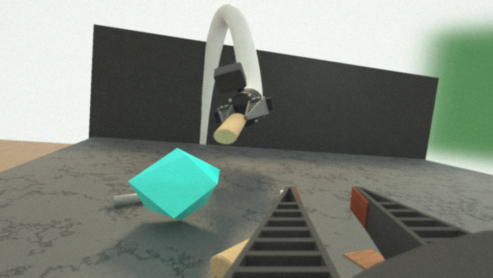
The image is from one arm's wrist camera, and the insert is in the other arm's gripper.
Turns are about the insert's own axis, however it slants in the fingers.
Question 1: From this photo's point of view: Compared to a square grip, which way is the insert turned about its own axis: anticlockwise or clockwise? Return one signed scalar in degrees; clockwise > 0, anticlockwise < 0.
20
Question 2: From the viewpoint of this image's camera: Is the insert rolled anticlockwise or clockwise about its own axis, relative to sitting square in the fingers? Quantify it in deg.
Clockwise, 20°
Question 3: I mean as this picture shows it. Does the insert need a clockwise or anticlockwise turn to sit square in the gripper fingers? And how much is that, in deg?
Anticlockwise, 20°
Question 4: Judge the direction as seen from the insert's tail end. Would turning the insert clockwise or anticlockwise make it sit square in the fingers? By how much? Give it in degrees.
Clockwise, 20°
